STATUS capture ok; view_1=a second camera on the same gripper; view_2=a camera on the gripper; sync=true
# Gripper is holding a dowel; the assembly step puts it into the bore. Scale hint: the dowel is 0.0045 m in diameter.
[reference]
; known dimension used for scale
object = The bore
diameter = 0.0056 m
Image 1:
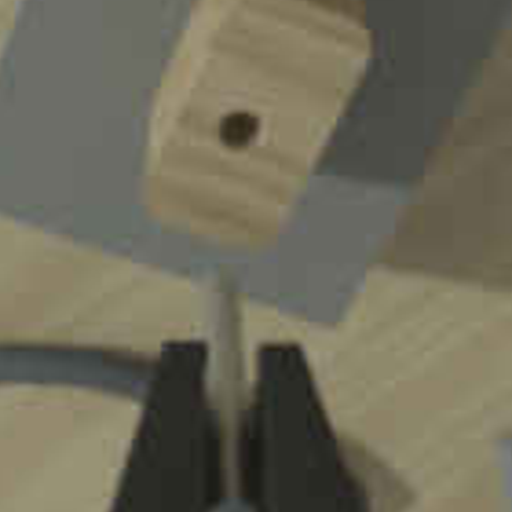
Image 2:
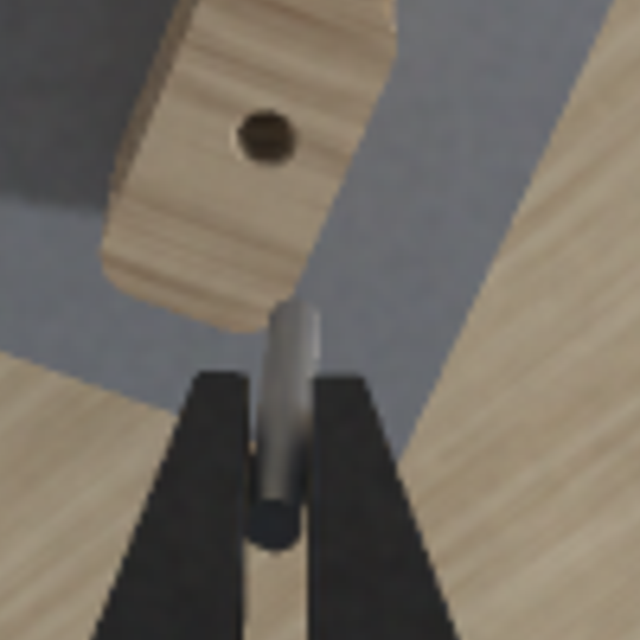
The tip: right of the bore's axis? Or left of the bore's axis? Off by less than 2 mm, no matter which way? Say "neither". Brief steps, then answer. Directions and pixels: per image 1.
Tip at (217,289), bore at (241,131)
Gap along the axis ≈ 37.7 mm
Pushed straight in, it lands at (218,121)
Its miss has a component of 22.5 px left
Scale that way ≈ 7.57 px/mm
Offset = 22.5 / 7.57 = 3.0 mm
Answer: left
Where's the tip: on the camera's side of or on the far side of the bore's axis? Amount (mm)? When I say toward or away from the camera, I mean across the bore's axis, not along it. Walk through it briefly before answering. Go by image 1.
Image 1: tip at (217,289), bore at (241,131)
Image 2: tip at (294,322), bore at (264,140)
Let g be the gap along the axis, d the offset away from image 1's camera, and s the offset to the right in image 1
s ≈ -3.0 mm
In image 1 it looks 17.0 mm out along the axis: 0.49 g + 0.87 d + 0.01 s = 17.0
In image 2 it looks 15.4 mm out along the axis: 0.37 g - 0.93 d + 0.06 s = 15.4
Solving: g = 37.8 mm, d = -1.7 mm
Answer: 1.7 mm to the camera's side
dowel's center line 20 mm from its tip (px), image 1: (225,411)
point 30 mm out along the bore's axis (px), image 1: (244,261)
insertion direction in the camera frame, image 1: [-0.05, -0.41, 0.91]
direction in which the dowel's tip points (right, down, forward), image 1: [-0.09, -0.41, 0.91]
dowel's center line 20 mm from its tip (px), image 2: (282,433)
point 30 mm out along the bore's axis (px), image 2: (260,267)
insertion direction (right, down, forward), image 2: [-0.02, -0.28, 0.96]
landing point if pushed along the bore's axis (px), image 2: (295,154)
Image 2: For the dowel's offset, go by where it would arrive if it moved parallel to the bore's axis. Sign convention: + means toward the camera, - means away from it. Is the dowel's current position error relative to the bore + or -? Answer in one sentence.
The error is -.
